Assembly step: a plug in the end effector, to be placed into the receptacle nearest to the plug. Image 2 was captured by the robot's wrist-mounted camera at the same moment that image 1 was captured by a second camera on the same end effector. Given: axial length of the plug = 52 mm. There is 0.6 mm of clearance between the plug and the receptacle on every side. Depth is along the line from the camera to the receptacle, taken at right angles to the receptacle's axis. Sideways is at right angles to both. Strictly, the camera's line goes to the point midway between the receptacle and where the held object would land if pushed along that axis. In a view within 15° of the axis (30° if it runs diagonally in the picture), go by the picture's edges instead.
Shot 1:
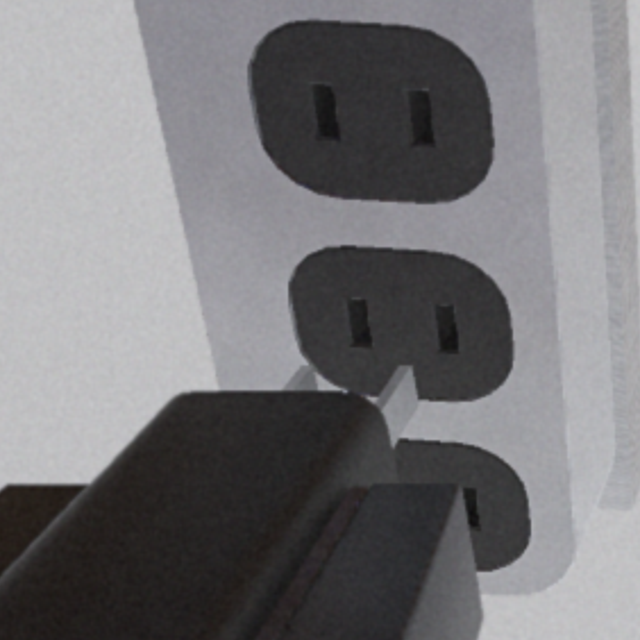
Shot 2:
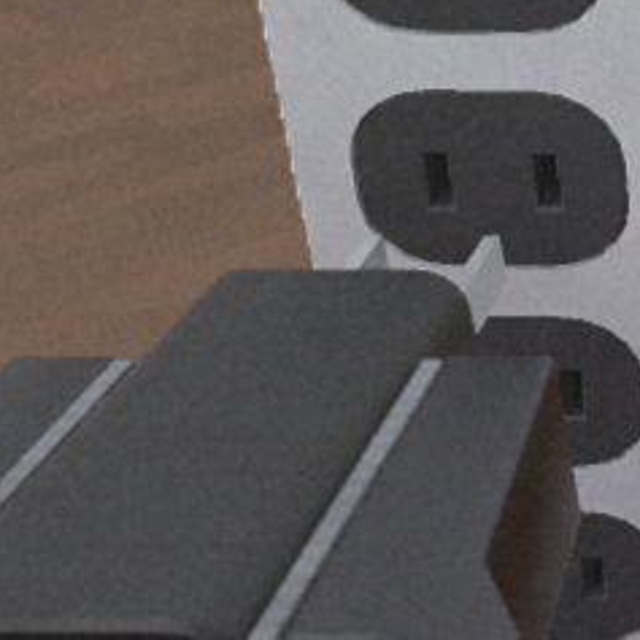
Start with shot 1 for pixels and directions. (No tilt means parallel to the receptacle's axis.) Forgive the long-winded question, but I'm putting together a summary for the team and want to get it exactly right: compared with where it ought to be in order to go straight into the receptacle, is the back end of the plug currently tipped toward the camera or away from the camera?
Toward
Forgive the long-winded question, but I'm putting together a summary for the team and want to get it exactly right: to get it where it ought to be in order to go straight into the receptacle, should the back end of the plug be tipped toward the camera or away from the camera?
Away
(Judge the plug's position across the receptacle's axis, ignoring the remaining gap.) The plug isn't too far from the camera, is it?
No, it isn't.
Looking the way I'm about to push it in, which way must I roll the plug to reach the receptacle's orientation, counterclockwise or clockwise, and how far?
Clockwise, 2°.
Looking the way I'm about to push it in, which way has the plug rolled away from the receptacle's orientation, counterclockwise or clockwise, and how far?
Counterclockwise, 2°.
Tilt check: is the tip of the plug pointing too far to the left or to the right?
left
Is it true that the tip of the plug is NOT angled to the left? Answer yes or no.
no
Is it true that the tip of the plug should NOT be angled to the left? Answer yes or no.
yes
